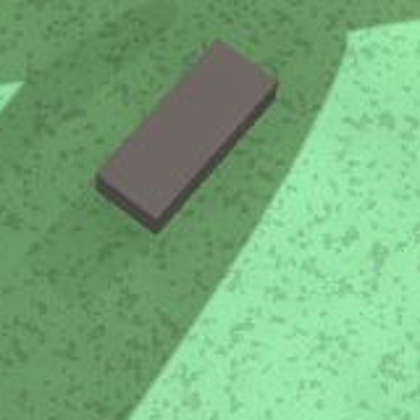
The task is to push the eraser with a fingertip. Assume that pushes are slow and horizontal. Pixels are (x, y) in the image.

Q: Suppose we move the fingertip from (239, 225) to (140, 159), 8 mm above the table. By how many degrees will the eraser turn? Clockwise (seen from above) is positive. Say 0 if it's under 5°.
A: 35
